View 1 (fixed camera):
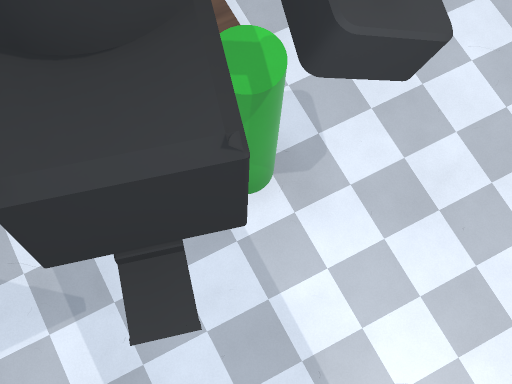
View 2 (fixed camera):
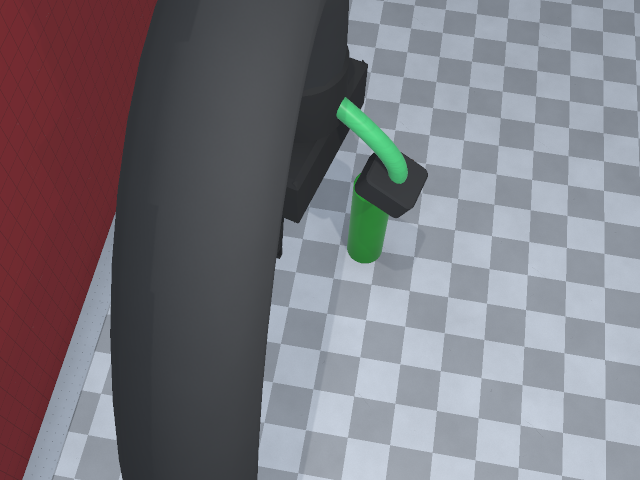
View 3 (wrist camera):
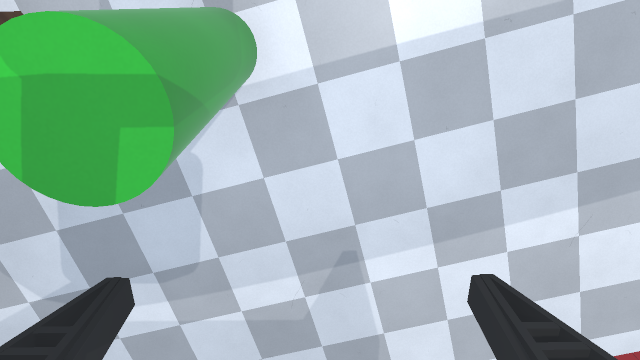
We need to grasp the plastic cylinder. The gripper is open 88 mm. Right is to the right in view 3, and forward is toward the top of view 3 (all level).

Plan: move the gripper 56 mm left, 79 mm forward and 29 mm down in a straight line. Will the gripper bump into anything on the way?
No
